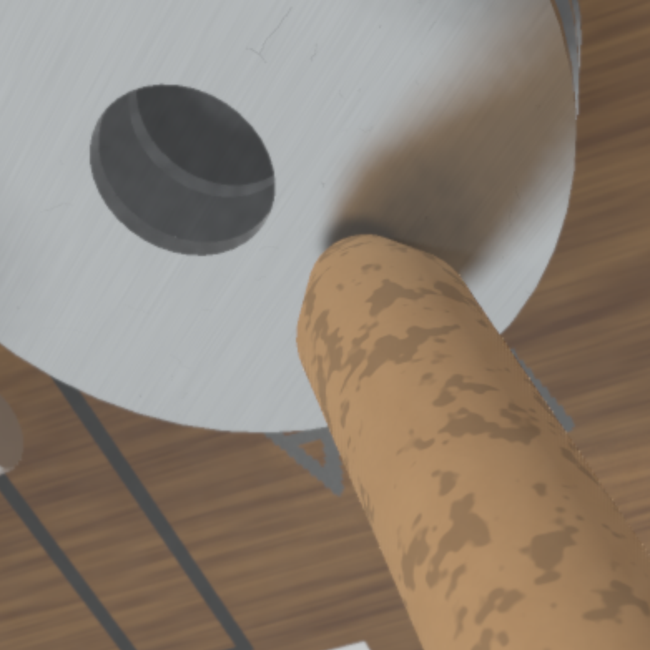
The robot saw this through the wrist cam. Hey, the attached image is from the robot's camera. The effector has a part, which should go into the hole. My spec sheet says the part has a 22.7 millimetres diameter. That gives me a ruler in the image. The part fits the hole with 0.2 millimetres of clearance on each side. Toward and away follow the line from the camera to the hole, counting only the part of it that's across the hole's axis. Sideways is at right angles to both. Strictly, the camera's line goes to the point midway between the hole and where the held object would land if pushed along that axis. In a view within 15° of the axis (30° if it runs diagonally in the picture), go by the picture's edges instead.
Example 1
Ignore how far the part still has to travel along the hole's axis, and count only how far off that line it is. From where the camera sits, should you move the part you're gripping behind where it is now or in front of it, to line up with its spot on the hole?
In front
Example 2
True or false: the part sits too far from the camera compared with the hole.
True
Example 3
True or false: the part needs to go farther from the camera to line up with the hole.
False
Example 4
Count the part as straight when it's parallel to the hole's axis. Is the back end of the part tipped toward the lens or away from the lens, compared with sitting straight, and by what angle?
Toward the lens, 12°
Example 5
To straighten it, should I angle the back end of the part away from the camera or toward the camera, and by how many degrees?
Away from the camera, 12 degrees
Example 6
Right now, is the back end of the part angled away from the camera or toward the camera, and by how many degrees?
Toward the camera, 12 degrees
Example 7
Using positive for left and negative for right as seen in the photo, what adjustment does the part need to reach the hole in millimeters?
+26 mm
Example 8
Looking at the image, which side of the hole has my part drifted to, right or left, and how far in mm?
Right, 26 mm
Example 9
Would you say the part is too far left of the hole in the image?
No
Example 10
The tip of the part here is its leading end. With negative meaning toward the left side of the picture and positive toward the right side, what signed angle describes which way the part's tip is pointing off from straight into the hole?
-18°
